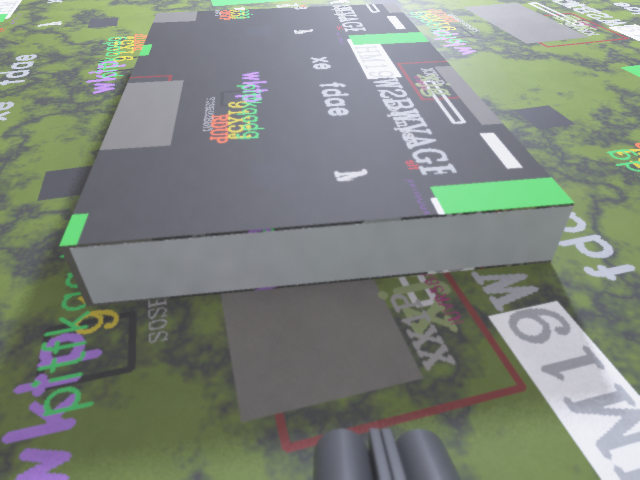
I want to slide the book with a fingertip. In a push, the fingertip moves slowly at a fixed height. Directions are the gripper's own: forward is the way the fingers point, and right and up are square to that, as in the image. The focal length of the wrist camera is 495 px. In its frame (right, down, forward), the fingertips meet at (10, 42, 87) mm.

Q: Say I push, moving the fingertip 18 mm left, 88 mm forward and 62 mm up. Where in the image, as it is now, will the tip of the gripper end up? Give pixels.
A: (298, 159)

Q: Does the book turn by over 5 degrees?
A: No.

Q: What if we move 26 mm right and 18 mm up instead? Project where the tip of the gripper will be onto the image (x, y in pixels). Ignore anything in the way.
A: (529, 379)

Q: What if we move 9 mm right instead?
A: (429, 479)
